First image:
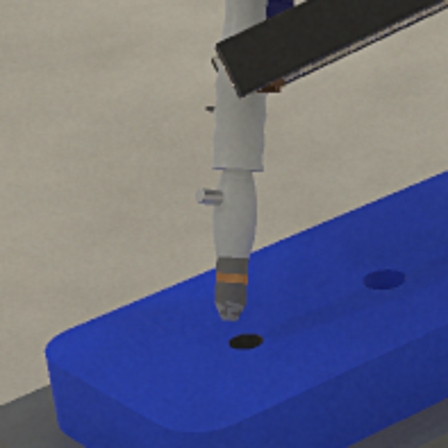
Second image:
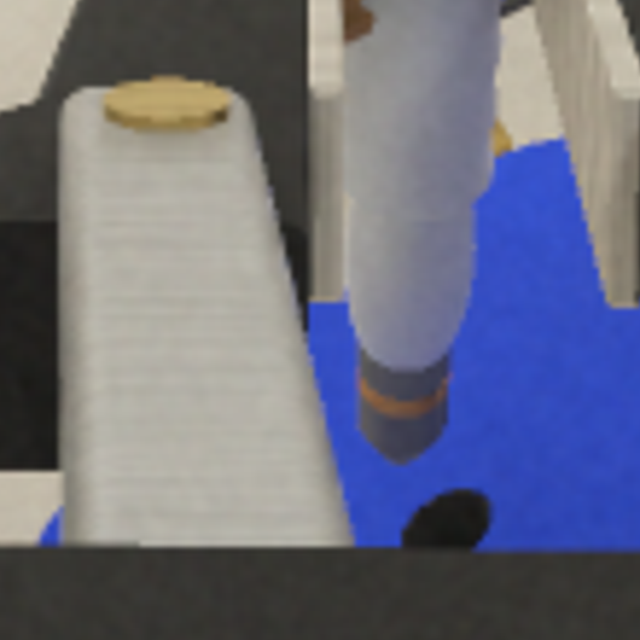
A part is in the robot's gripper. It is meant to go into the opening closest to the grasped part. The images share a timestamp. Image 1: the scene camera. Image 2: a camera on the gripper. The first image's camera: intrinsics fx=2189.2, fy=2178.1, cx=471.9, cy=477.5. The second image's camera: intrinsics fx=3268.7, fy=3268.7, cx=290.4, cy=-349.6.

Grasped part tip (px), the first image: [229, 320]
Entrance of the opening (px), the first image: [246, 341]
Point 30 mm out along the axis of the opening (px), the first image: [225, 179]
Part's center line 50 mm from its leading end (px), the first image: [245, 20]
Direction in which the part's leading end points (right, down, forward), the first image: [-0.06, 0.99, 0.08]
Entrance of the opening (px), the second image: [446, 527]
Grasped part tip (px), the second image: [400, 448]
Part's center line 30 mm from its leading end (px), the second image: [416, 100]
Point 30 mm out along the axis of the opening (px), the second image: [228, 154]
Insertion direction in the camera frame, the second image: [0.42, 0.80, 0.42]
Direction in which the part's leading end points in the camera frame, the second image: [-0.01, 0.78, 0.63]
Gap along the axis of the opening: 5 mm
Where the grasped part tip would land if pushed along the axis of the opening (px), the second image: [433, 504]
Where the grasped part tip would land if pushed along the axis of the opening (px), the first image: [232, 345]

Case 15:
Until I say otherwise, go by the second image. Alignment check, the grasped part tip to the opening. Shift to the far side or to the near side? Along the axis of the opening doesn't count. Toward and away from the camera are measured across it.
Near side

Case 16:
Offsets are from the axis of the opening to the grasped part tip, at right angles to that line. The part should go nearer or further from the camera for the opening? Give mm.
Nearer, 2 mm.

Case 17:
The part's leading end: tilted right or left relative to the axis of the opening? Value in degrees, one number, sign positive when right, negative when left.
-19.7

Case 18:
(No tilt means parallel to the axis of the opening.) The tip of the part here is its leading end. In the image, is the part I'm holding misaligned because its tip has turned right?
No

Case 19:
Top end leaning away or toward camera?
toward

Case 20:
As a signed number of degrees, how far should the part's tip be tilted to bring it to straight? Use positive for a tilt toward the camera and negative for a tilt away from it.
+20.1°

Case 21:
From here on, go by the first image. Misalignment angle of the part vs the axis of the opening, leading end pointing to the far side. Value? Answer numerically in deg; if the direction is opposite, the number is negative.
-26.0
